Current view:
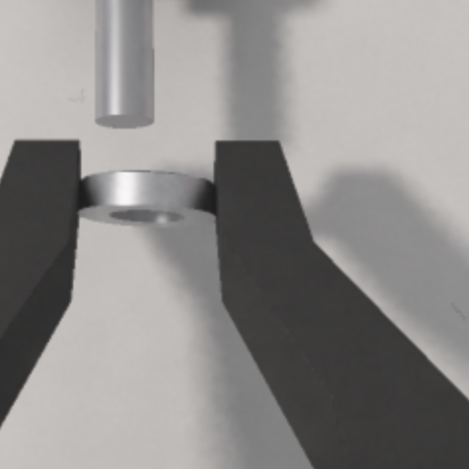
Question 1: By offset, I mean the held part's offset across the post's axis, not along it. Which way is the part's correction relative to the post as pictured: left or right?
Left

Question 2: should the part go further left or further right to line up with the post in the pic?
further left

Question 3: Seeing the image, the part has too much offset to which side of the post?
The right

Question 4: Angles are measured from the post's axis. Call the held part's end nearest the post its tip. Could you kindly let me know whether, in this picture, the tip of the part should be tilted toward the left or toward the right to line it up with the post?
The tip should be tilted toward the left.
